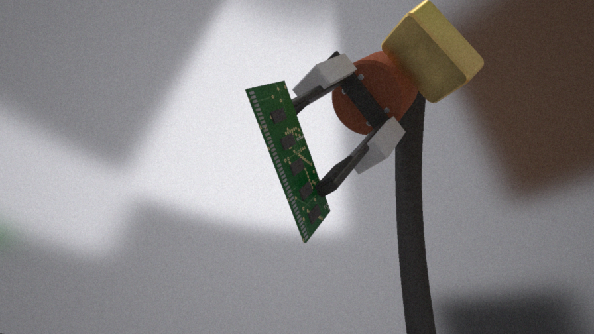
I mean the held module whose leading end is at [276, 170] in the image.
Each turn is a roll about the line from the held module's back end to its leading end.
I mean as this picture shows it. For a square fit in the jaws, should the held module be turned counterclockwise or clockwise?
counterclockwise
